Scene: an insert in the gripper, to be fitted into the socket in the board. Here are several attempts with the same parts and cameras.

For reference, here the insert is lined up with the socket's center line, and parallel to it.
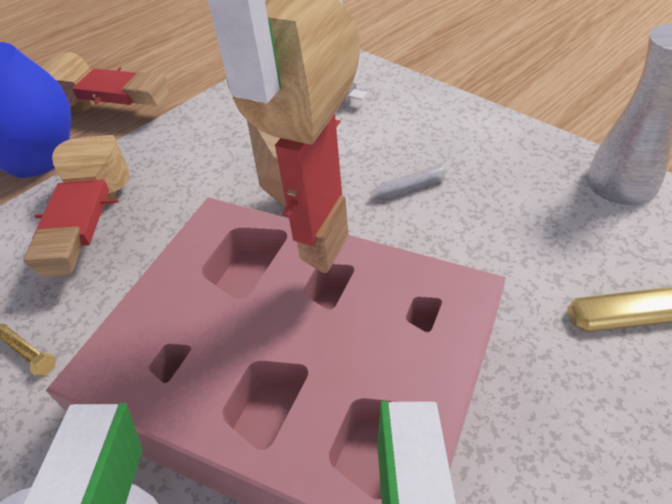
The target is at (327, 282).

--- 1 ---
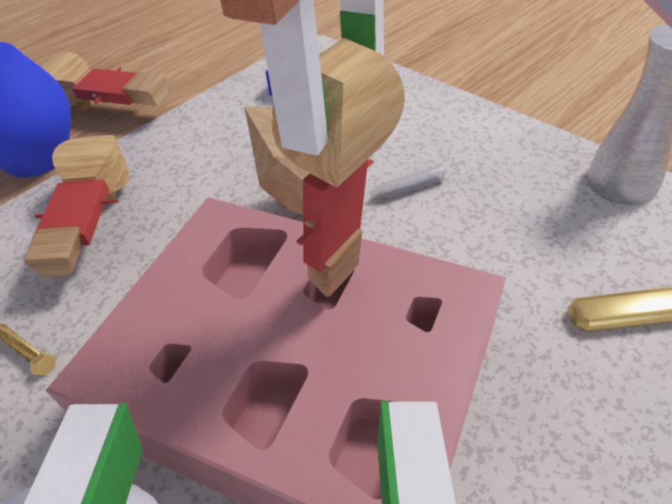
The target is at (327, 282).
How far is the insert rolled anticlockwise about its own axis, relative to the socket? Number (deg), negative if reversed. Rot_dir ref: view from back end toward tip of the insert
-12
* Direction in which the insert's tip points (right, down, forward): [-0.04, 0.63, 0.77]

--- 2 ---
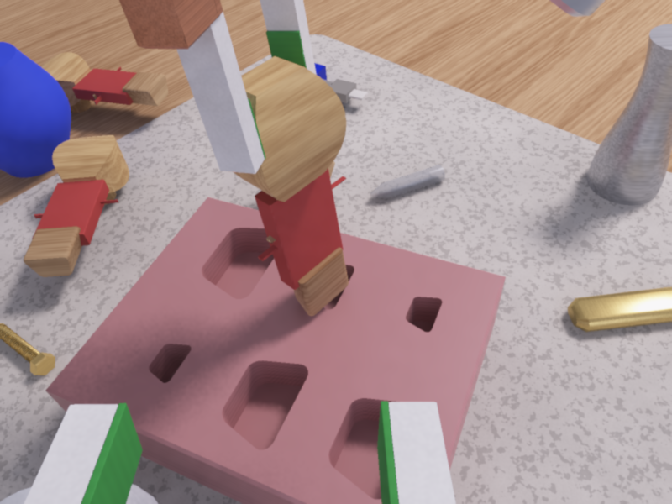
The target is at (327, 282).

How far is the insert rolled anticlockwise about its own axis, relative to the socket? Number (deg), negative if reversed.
-20
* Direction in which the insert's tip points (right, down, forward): [0.14, 0.69, 0.71]

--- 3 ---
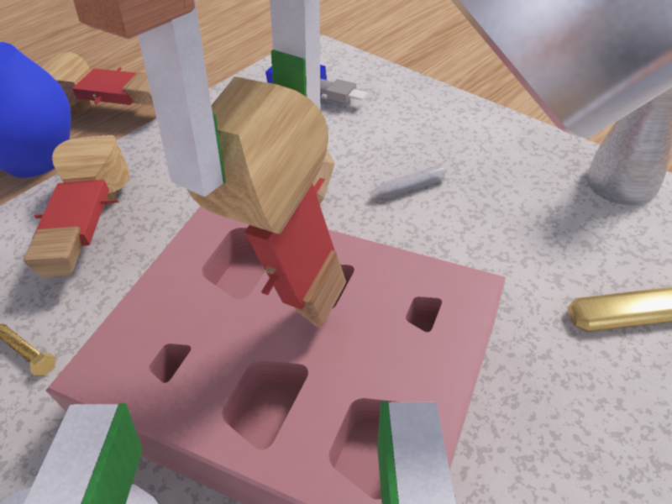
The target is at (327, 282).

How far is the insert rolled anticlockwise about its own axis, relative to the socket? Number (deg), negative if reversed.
-4
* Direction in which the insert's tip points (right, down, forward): [0.18, 0.56, 0.81]

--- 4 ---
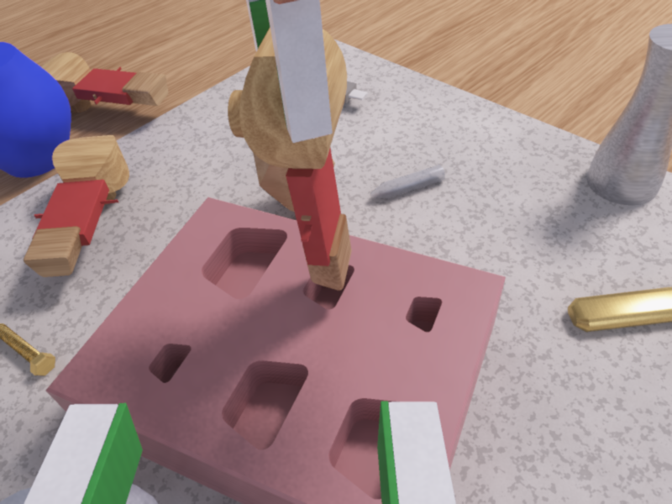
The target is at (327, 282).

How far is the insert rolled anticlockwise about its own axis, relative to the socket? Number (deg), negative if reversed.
+13
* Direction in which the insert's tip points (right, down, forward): [0.12, 0.68, 0.73]

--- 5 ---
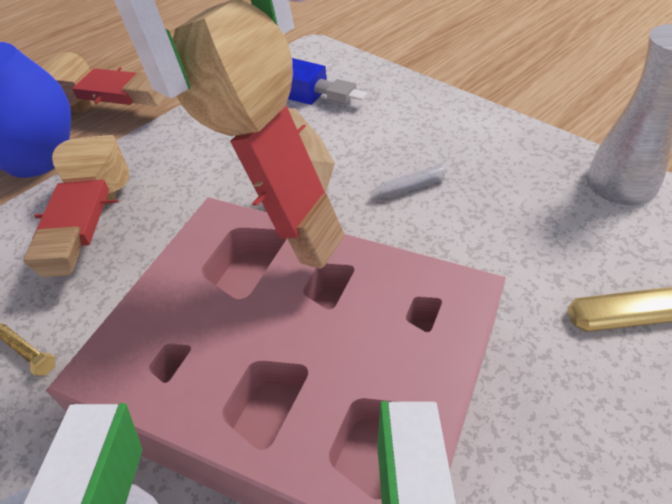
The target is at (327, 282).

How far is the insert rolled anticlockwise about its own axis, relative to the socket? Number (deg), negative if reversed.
0
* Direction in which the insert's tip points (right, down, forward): [0.36, 0.77, 0.52]

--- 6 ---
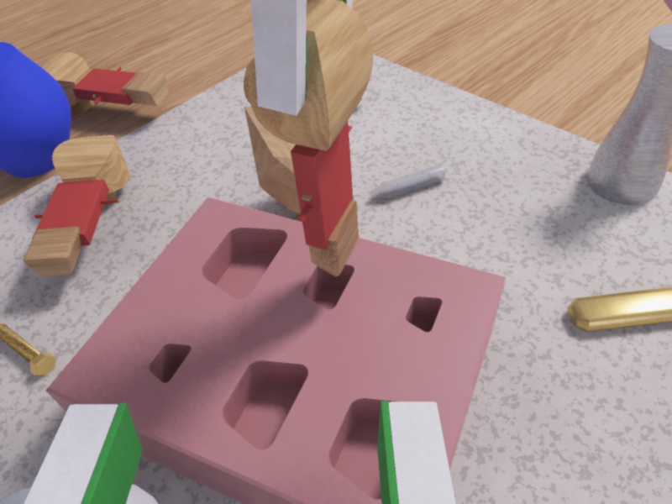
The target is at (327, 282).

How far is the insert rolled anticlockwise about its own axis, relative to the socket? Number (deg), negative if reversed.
+1
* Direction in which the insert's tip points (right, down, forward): [0.07, 0.67, 0.74]

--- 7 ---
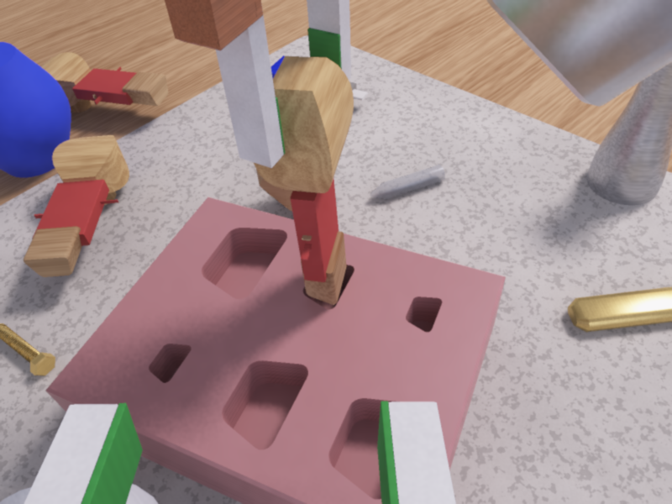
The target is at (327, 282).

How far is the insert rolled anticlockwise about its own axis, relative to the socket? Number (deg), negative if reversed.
+12
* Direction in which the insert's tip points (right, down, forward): [0.07, 0.67, 0.74]
